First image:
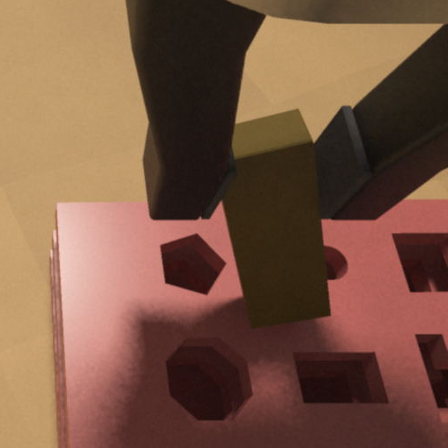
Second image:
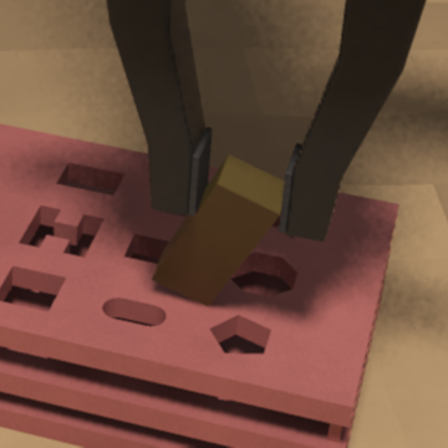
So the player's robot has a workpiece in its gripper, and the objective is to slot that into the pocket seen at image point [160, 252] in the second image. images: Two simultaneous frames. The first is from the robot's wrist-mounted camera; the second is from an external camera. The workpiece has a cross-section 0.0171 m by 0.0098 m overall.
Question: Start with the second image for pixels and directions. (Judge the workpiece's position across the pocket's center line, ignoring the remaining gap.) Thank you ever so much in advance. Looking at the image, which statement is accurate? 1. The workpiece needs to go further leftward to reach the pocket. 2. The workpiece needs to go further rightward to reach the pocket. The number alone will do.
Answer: 1
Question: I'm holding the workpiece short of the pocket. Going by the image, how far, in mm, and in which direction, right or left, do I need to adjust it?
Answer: 7.3 mm, left
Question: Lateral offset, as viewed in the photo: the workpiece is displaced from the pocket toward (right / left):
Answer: Right
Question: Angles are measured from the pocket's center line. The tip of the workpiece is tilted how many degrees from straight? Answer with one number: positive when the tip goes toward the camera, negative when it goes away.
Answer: -22.7°
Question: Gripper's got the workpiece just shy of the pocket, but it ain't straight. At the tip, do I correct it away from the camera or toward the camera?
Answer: Toward
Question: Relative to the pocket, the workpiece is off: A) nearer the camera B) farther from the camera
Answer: A
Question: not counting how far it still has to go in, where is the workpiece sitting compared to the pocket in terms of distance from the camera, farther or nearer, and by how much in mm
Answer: nearer, 17.0 mm
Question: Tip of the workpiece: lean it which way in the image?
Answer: Right
